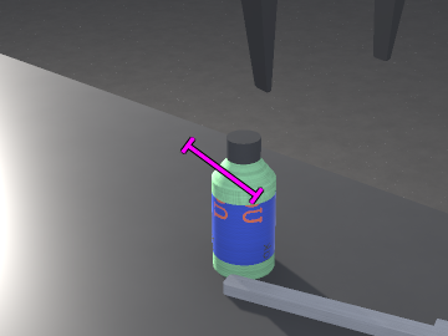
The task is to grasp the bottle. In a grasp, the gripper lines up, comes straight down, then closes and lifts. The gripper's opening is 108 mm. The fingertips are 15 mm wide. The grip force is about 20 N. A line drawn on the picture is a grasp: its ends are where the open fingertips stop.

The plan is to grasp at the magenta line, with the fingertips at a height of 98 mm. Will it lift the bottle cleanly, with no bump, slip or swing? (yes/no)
no
